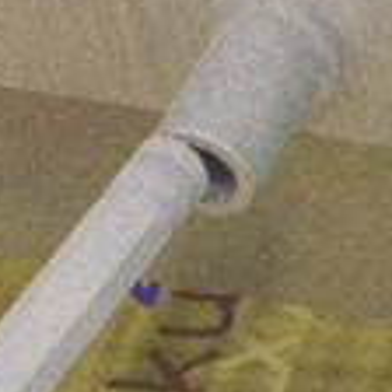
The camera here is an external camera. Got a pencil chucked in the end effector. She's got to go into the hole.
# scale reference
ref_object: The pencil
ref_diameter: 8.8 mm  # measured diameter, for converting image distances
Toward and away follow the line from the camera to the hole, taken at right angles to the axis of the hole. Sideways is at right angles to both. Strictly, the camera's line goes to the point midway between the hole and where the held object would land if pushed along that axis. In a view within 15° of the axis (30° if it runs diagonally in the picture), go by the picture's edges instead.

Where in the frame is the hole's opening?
x=199, y=174
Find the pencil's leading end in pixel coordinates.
x=178, y=162
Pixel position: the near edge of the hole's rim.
x=212, y=152
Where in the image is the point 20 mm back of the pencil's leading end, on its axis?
x=88, y=277
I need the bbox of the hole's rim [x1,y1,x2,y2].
[161, 144, 237, 204]
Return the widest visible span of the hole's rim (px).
83 px
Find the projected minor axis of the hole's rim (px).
50 px
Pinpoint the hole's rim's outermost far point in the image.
x=186, y=196
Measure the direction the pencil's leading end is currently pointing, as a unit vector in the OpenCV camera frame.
[0.37, -0.66, 0.66]
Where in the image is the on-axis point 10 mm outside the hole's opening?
x=164, y=234
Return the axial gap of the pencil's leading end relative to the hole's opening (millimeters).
3 mm
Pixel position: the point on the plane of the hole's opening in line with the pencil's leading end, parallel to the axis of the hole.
x=189, y=143
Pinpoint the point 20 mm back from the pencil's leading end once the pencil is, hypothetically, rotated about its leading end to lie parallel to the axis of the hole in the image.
x=105, y=286
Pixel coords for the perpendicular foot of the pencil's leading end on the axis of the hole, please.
x=188, y=193
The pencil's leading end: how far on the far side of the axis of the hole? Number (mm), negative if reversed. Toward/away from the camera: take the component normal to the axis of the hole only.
-4
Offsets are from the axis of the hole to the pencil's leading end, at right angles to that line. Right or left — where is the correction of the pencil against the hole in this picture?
Right
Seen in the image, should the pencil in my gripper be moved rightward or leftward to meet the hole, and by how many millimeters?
Rightward, 3 mm
